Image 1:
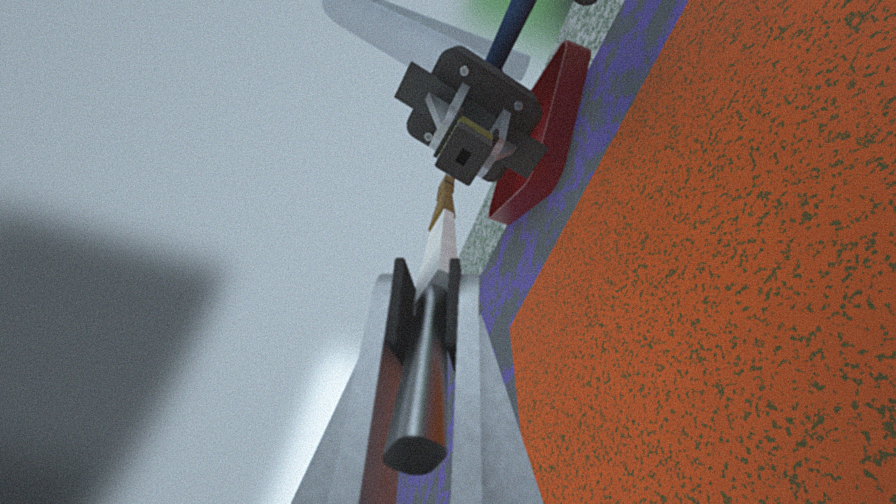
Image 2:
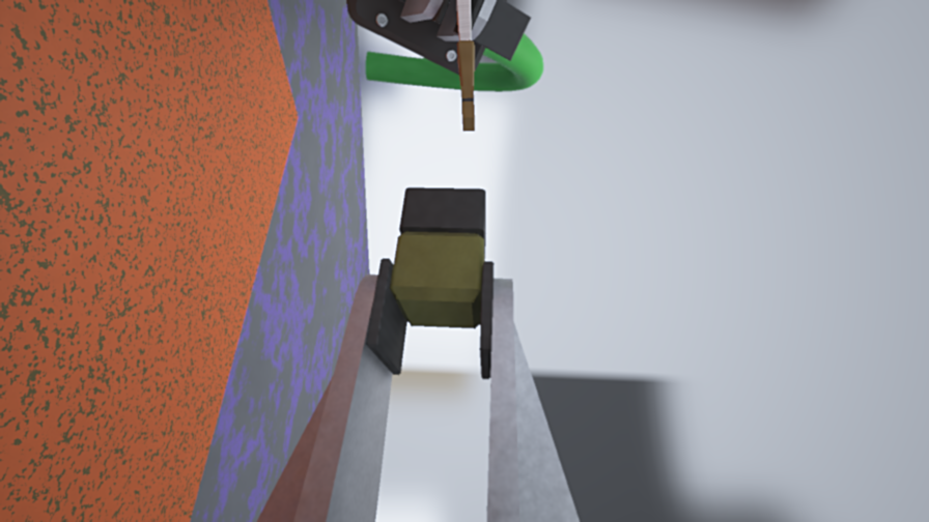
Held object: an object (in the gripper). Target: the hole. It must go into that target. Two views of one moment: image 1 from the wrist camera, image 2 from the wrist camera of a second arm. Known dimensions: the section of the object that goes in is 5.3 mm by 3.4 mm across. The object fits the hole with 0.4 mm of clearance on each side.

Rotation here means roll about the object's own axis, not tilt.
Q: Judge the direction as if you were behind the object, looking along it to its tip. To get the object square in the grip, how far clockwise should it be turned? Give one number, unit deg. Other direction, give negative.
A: -31
